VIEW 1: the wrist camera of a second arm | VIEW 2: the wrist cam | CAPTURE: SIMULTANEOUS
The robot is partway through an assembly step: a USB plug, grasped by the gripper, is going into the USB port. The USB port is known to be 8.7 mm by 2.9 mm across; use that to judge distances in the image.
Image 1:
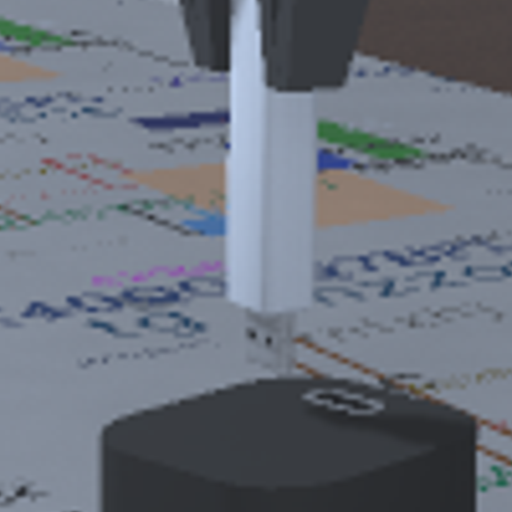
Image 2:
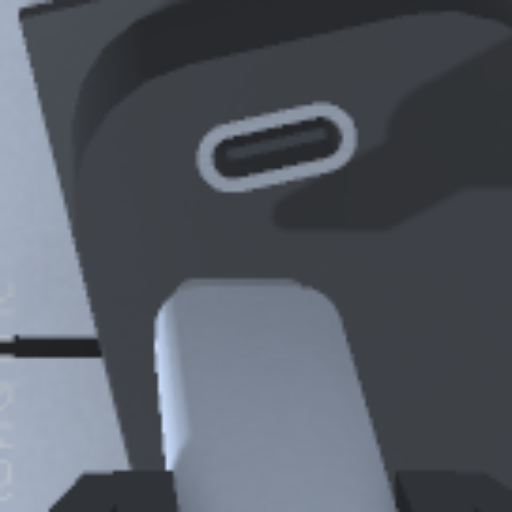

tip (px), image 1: (269, 364)
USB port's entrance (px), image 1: (344, 401)
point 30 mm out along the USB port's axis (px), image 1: (348, 145)
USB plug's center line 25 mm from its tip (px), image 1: (272, 147)
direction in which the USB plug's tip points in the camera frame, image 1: [-0.04, 0.99, 0.12]
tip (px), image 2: (239, 296)
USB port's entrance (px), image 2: (276, 147)
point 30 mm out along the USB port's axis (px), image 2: (323, 314)
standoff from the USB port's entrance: 5.2 mm
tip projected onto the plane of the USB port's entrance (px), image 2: (234, 268)
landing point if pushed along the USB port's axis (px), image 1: (268, 407)
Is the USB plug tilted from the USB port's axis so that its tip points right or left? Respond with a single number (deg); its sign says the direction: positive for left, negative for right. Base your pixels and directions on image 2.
0
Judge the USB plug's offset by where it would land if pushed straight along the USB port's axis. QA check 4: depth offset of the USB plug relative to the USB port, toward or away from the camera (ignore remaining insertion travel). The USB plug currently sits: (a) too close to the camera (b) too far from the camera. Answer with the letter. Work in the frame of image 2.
b
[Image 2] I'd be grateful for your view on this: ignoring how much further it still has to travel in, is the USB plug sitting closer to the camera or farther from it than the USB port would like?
farther
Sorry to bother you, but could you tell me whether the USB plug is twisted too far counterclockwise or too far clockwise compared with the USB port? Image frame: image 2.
Clockwise
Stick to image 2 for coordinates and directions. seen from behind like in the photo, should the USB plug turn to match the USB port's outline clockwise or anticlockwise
anticlockwise
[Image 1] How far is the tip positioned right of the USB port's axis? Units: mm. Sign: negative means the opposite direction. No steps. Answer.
-8.4
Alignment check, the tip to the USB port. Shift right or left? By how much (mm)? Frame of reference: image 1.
right, 8.4 mm
